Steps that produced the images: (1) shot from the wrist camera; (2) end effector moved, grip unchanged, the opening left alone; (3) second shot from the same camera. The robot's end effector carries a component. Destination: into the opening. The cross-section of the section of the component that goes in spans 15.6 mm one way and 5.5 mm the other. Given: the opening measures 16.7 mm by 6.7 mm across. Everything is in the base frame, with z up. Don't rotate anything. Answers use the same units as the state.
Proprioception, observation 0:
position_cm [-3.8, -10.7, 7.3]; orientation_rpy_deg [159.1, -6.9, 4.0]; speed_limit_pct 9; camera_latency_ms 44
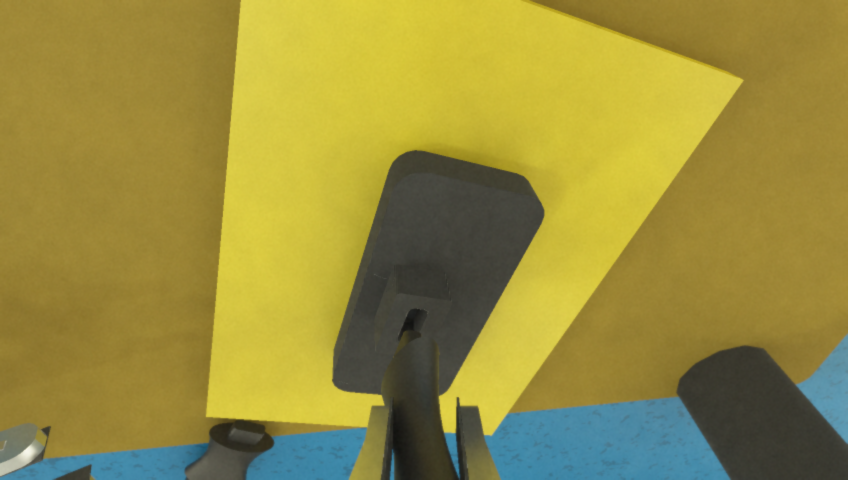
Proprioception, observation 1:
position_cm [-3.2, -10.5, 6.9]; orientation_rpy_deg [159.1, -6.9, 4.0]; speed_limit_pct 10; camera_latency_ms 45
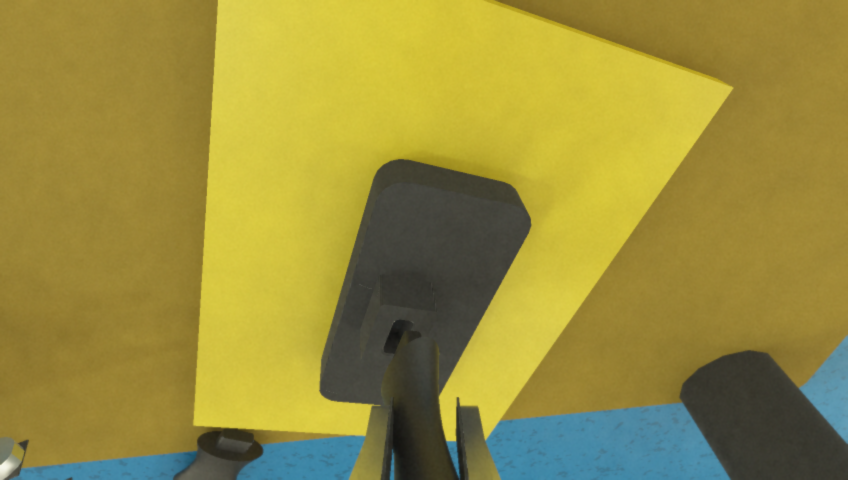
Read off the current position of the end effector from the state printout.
[-3.2, -10.5, 6.9]
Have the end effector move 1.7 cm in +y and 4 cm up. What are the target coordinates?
[-3.2, -8.8, 10.9]
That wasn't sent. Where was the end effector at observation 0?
[-3.8, -10.7, 7.3]
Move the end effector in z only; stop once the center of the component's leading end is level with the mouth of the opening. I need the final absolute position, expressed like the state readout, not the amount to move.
[-3.2, -10.5, 6.0]
